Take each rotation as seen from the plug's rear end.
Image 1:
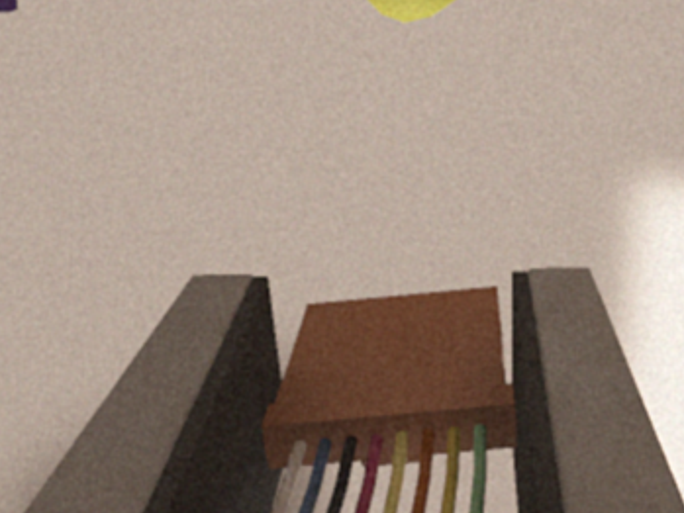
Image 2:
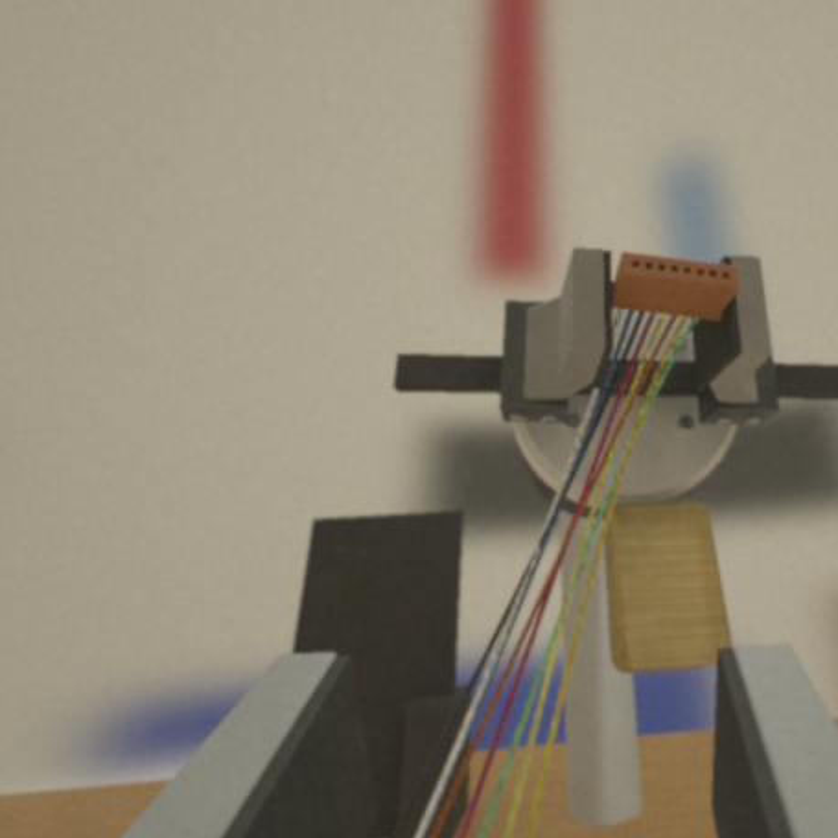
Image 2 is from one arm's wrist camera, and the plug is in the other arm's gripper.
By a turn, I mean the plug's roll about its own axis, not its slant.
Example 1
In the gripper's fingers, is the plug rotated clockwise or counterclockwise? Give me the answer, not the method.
counterclockwise
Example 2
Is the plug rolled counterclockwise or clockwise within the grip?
counterclockwise
